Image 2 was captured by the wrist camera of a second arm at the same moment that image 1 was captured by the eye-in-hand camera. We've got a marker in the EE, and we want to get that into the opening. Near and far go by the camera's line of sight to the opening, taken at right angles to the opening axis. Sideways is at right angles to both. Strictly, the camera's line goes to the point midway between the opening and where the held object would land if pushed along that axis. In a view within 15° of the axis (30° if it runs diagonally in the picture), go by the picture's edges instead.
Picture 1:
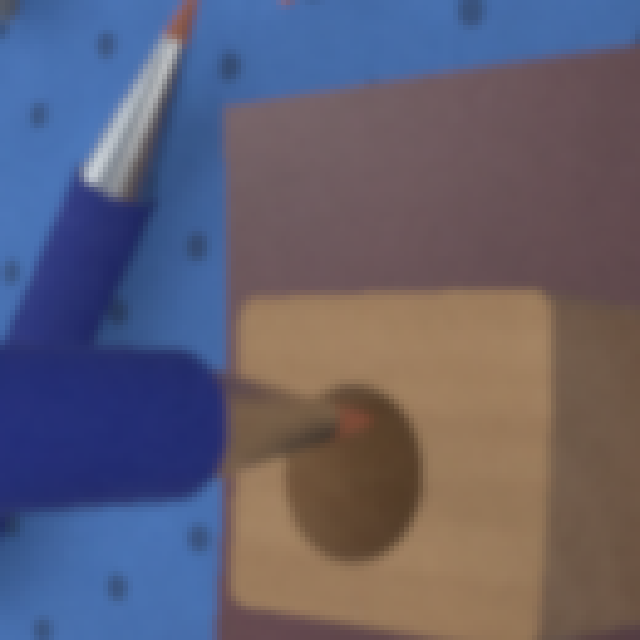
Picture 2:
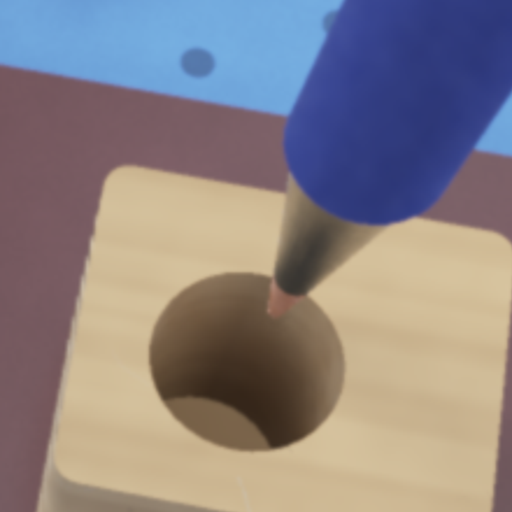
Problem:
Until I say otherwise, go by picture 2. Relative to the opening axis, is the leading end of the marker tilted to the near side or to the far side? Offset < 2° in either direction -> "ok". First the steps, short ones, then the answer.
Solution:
If it were straight, the marker would be seen about 28° from end-on
It's seen about 27° from end-on
Its back end leans 28 - 27 = 1° to the near side, so its leading end points to the far side
So: ok

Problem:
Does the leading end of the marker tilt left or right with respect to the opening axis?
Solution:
Left

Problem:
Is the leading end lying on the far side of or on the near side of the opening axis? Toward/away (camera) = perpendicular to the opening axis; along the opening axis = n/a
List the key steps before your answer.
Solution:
Picture 2: leading end at (275, 311), opening at (246, 360)
Picture 1: leading end at (367, 420), opening at (351, 473)
Let g be the gap along the axis, d the offset away from picture 2's camera, and s the offset to the right in picture 2
s ≈ 0.5 mm
In picture 2 it looks 6.1 mm out along the axis: 0.44 g + 0.9 d = 6.1
In picture 1 it looks -2.1 mm out along the axis: 0.58 g - 0.27 d - 0.77 s = -2.1
Solving: g = 0.2 mm, d = 6.7 mm
So: Far side
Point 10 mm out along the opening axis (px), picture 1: (302, 474)
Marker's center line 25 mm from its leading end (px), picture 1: (243, 423)
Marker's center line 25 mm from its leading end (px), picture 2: (333, 208)
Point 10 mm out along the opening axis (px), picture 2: (264, 321)
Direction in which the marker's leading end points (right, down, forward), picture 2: [-0.03, 0.33, 0.94]
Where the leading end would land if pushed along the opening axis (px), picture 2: (274, 311)
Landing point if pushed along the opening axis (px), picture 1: (368, 420)
